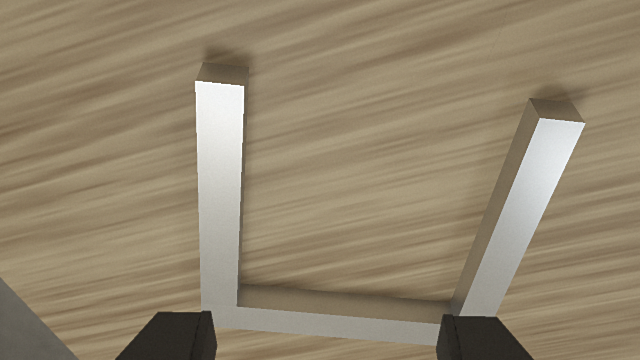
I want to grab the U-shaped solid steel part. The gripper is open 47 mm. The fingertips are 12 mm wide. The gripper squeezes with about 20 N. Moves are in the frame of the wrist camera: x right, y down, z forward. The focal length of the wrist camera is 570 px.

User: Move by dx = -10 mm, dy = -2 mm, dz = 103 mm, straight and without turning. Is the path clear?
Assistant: Yes

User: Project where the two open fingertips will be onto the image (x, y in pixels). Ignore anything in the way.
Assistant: (236, 254) and (357, 256)
